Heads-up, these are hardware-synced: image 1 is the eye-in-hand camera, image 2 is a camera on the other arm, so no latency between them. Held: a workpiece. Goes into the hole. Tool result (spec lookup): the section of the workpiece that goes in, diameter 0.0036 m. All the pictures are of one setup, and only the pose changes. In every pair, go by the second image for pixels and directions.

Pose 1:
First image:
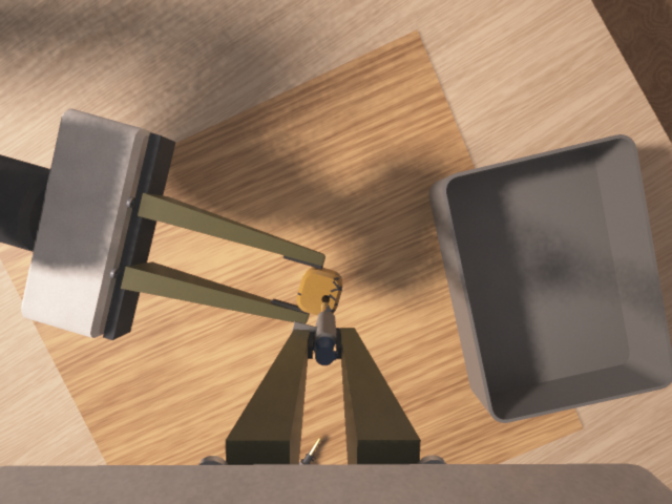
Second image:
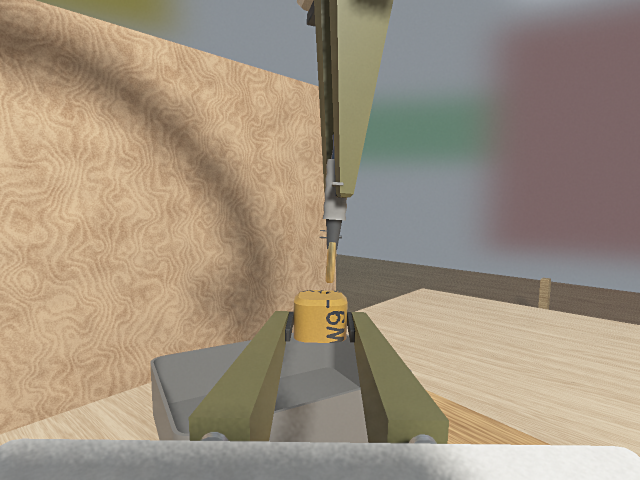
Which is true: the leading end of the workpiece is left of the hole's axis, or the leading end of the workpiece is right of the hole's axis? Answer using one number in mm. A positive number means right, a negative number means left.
2
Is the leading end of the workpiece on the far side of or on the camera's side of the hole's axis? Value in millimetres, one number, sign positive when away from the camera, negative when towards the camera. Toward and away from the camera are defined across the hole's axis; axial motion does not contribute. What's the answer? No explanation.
0
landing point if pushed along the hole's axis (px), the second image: (329, 292)
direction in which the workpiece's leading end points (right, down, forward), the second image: [-0.07, 1.00, 0.07]

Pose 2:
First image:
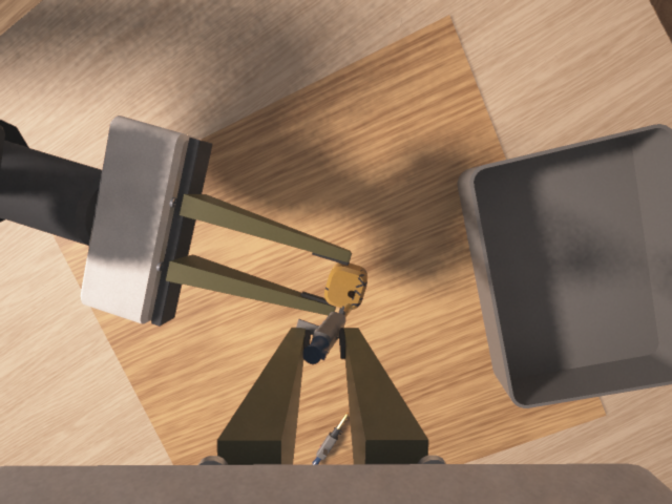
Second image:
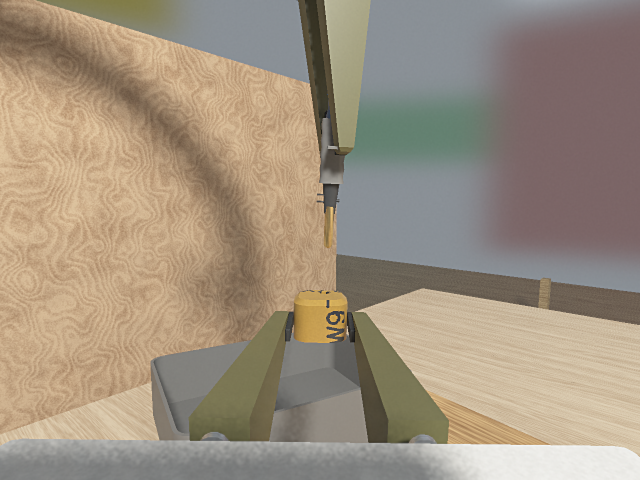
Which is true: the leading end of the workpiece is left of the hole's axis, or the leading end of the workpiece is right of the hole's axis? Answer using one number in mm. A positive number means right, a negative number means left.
1
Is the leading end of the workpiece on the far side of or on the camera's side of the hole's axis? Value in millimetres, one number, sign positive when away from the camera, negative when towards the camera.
0
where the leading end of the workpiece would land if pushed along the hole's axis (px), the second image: (327, 292)
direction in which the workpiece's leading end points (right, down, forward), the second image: [-0.05, 0.97, 0.26]

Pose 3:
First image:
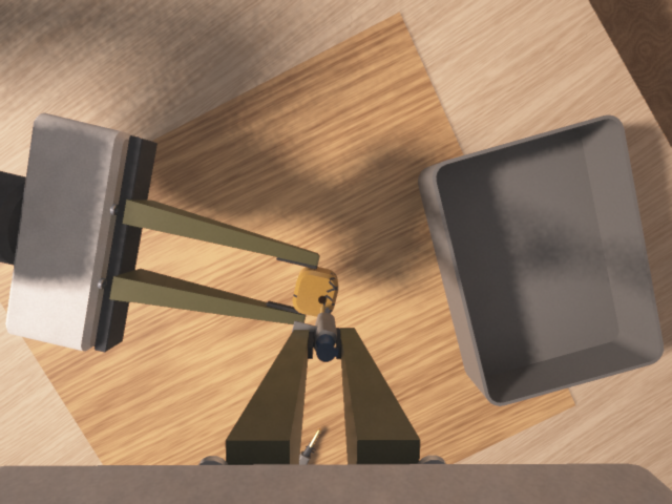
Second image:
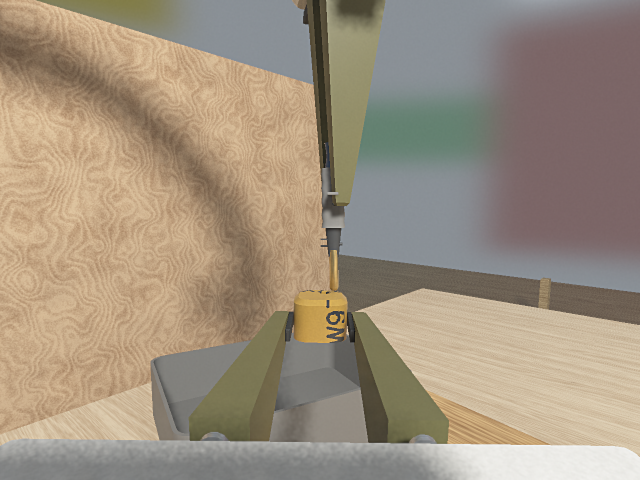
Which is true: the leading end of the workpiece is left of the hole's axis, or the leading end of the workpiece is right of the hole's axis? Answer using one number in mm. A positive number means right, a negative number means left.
4
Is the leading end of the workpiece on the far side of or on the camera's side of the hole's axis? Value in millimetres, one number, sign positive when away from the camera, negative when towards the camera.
1
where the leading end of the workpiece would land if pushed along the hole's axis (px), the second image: (333, 292)
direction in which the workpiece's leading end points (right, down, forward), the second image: [0.01, 0.99, 0.11]

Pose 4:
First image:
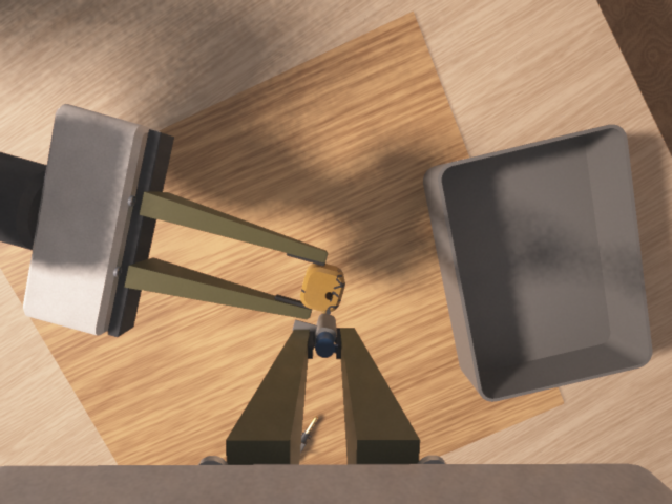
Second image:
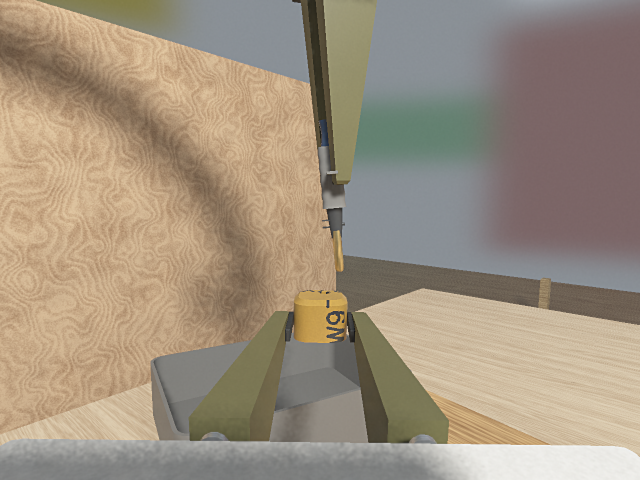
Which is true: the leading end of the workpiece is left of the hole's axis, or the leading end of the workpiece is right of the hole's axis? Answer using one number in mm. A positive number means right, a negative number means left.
6
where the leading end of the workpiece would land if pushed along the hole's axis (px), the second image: (339, 292)
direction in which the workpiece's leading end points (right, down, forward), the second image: [0.09, 0.98, 0.15]
